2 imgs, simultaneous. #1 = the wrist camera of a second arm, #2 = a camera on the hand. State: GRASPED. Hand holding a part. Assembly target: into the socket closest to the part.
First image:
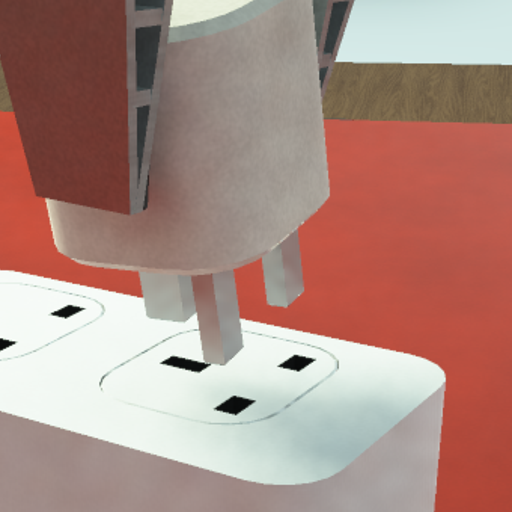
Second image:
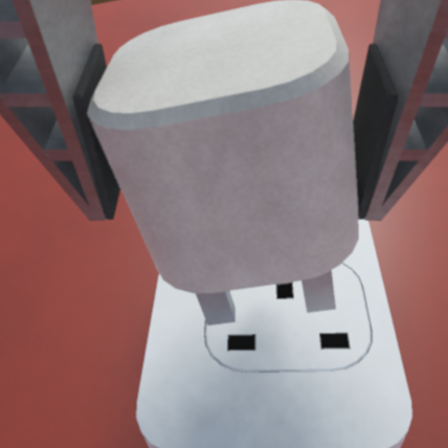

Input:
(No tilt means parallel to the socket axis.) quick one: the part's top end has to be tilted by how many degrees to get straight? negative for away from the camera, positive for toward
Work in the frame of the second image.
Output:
+4°
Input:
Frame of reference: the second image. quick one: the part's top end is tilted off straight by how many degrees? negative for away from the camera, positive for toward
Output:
-4°
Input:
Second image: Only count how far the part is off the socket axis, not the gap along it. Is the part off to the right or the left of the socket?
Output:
It's off to the left.
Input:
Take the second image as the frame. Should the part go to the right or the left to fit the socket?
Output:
It should go to the right.
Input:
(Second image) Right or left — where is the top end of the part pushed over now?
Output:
It is pushed over to the left.
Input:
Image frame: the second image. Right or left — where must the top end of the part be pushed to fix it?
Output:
It must be pushed to the right.
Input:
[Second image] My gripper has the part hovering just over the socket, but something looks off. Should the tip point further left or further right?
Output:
Further left.
